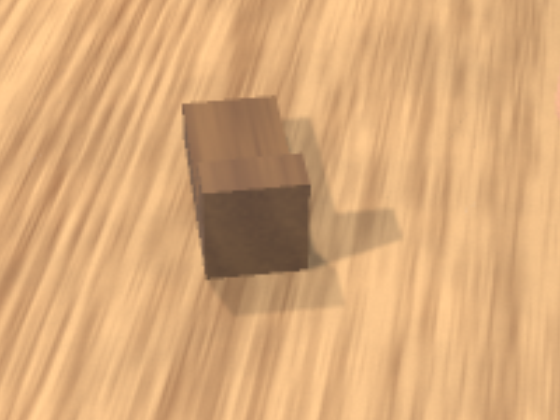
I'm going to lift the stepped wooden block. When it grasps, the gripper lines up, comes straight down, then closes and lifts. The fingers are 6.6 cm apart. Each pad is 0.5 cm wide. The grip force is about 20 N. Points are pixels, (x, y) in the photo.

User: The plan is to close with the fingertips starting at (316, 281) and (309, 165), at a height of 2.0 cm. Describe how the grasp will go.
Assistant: A finger catches its edge, and pushes it aside.
